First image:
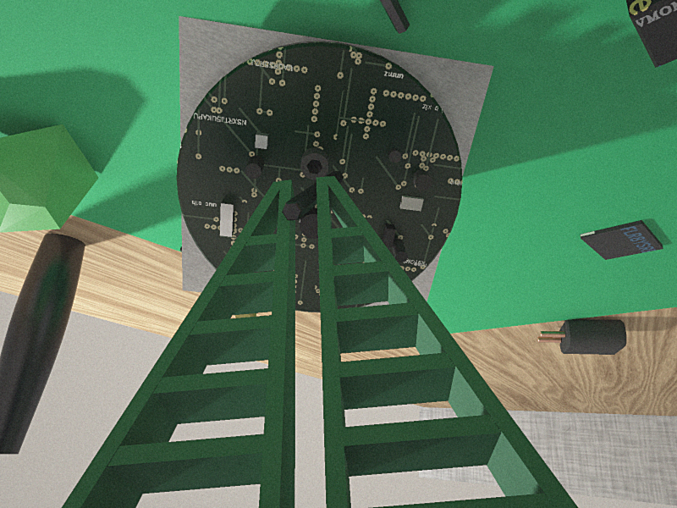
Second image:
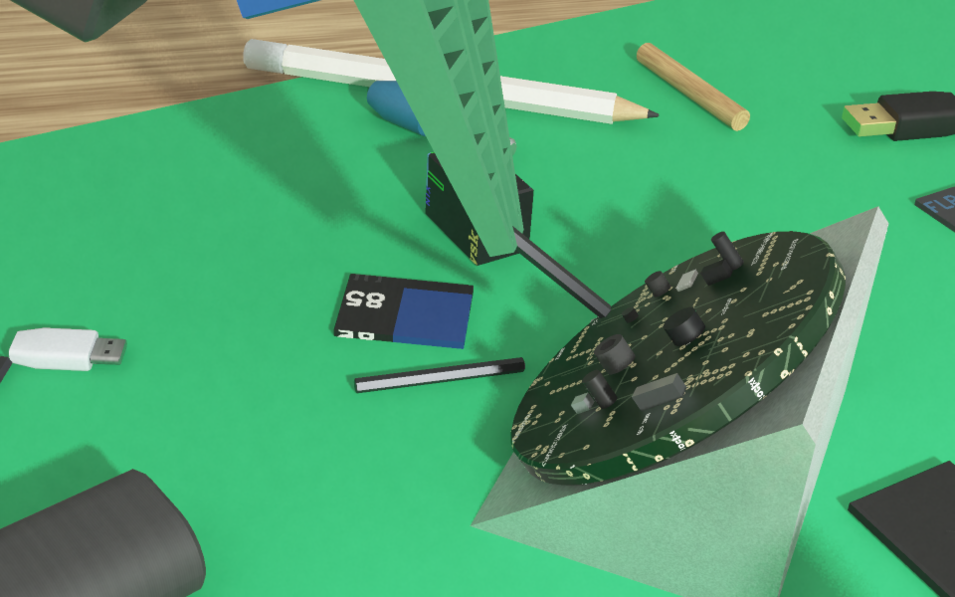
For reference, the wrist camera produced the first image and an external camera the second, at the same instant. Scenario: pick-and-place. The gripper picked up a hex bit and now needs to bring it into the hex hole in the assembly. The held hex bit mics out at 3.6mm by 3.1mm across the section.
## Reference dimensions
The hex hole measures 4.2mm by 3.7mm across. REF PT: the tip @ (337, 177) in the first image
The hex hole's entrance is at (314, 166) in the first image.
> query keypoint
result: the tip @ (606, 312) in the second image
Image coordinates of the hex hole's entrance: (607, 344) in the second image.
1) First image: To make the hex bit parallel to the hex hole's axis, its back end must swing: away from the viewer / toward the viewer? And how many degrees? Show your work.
Tip at (337, 177)
30 mm back along its center line: (307, 199)
If it were straight, that would be at (341, 228)
The difference has a component of 26.8 px toward the viewer
At about 4.75 px/mm, that's 26.8 / 4.75 = 5.6 mm
Its back end leans asin(5.6 / 30) = 11° that way, so its tip points away from the viewer
So: 11° away

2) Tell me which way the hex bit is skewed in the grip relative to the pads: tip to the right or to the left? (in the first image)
Right

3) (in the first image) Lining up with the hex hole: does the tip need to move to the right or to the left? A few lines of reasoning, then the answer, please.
Tip at (337, 177), hex hole at (314, 166)
Gap along the axis ≈ 4.7 mm
Pushed straight in, it lands at (336, 171)
Its miss has a component of 22.0 px to the right
Scale that way ≈ 3.85 px/mm
Offset = 22.0 / 3.85 = 5.7 mm
So: Left

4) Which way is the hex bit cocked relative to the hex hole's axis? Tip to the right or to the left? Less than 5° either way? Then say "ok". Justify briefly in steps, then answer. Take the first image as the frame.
Tip at (337, 177)
30 mm back along its center line: (307, 199)
If it were straight, that would be at (341, 228)
The difference has a component of 33.2 px to the left
At about 5.17 px/mm, that's 33.2 / 5.17 = 6.4 mm
Its back end leans asin(6.4 / 30) = 12° that way, so its tip points to the right
So: Right

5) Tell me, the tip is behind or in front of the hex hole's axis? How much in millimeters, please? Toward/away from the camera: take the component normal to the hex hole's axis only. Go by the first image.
1.3 mm behind

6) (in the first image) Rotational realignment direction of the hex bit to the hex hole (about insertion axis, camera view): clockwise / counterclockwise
clockwise

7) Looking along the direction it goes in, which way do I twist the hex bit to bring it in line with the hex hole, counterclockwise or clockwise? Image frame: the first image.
Twist it 13° clockwise.
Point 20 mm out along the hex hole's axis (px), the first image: (313, 195)
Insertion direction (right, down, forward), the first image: [-0.03, -0.48, 0.88]
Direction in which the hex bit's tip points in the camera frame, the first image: [0.19, -0.30, 0.94]
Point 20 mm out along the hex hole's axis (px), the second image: (557, 271)
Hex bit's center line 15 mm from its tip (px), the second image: (556, 272)
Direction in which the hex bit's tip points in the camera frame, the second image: [0.74, 0.58, 0.35]
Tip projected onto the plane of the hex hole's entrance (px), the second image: (617, 329)

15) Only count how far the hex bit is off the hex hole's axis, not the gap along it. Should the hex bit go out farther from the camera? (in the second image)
No

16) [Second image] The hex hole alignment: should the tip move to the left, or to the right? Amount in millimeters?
3.6 mm left
